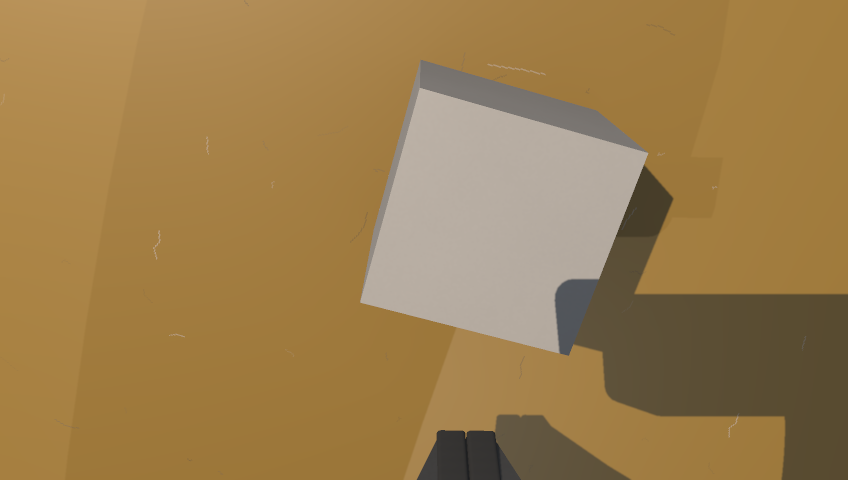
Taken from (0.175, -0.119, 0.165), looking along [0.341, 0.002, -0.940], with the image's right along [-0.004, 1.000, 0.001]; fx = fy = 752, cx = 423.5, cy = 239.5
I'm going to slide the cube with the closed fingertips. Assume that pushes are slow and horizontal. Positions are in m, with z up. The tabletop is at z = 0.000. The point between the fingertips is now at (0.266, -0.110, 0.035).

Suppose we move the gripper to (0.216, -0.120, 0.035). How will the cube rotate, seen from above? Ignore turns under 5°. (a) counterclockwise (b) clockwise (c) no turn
b

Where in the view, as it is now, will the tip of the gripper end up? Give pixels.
(413, 209)

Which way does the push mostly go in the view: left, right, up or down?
up

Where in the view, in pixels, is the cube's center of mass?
(489, 197)
